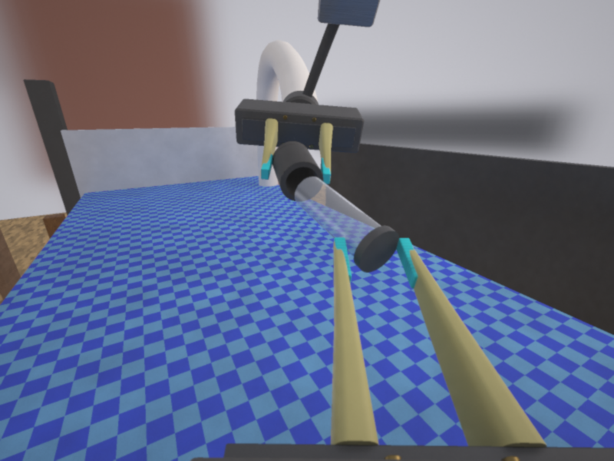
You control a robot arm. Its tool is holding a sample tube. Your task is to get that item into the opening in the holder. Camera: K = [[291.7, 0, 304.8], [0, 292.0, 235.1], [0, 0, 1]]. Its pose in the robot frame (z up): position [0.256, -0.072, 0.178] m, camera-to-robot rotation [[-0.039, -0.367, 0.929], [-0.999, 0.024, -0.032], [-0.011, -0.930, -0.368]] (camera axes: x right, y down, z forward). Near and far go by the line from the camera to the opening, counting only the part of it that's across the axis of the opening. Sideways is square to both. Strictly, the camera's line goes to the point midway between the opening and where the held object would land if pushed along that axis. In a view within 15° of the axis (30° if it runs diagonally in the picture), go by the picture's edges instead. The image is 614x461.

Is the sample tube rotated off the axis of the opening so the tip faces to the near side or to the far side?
Near side

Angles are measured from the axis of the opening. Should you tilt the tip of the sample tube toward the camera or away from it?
away
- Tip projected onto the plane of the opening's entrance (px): [304, 183]

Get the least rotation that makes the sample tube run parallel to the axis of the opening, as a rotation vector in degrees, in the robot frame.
[5, 2, -17]
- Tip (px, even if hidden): [308, 191]

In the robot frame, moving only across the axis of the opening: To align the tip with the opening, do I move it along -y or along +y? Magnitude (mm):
2.1 mm +y
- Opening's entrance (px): [302, 182]
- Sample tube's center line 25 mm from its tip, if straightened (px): [316, 207]

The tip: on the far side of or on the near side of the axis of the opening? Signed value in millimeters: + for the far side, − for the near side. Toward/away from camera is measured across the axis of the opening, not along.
2.0

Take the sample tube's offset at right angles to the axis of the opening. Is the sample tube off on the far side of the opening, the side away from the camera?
Yes

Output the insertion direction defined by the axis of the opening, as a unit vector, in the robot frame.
[0.94, 0.19, 0.28]
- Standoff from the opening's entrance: 13.9 mm

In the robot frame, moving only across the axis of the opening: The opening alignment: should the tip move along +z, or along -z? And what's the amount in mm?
1.2 mm +z
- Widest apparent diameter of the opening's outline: 33 px
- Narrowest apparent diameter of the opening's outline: 29 px

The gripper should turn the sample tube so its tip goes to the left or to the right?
So the tip goes to the right.

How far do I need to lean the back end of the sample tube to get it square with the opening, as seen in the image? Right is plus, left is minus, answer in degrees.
-16°
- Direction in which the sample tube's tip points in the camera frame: [-0.52, -0.55, 0.66]
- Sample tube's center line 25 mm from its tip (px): [325, 206]
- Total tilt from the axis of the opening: 18°
